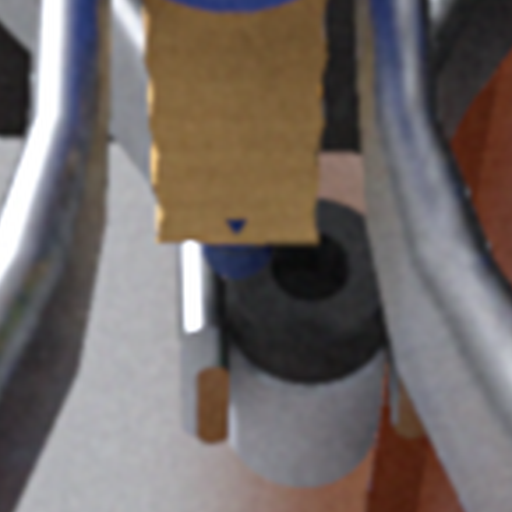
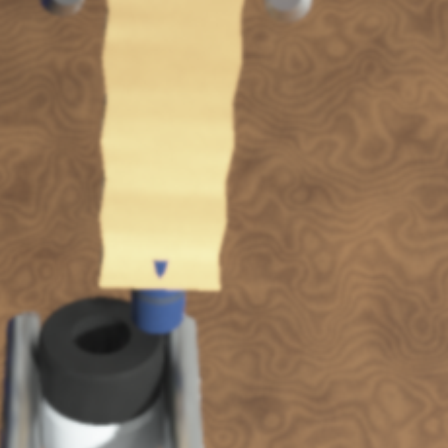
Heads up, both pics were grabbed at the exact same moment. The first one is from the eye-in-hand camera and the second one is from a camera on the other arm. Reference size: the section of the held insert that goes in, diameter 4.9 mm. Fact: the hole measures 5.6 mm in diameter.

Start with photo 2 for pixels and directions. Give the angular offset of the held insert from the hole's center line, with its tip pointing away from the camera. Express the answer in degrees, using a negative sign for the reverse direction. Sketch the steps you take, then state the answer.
If it were straight, the held insert would be seen about 49° from end-on
It's seen about 51° from end-on
Its back end leans 51 - 49 = 2° further from the camera, so its tip points nearer to the camera
Answer: -2
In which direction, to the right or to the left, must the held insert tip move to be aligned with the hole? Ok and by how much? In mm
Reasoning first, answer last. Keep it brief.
Tip at [156, 317], hole at [101, 334]
Gap along the axis ≈ 2.4 mm
Pushed straight in, it lands at [156, 336]
Its miss has a component of 54.8 px to the right
Scale that way ≈ 10.74 px/mm
Offset = 54.8 / 10.74 = 5.1 mm
Answer: 5.1 mm left
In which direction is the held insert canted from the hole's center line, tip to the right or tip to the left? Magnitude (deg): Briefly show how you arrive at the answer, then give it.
Tip at [156, 317]
20 mm back along its center line: [167, 125]
If it were straight, that would be at [164, 130]
The difference has a component of 2.9 px to the right
At about 12.38 px/mm, that's 2.9 / 12.38 = 0.2 mm
Its back end leans asin(0.2 / 20) = 1° that way, so its tip points to the left
Answer: 1° left
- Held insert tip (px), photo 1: [236, 247]
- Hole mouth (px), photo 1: [310, 266]
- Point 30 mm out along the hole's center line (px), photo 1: [327, 3]
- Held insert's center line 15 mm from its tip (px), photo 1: [235, 132]
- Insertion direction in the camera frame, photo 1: [0.00, 0.61, 0.79]
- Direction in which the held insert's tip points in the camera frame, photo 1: [0.01, 0.58, 0.82]
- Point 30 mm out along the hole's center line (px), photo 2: [101, 43]
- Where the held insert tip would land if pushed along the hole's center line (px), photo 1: [236, 265]
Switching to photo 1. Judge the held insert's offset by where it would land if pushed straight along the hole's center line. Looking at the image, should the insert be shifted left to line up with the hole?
No
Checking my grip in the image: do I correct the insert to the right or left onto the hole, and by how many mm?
Right, 5.1 mm
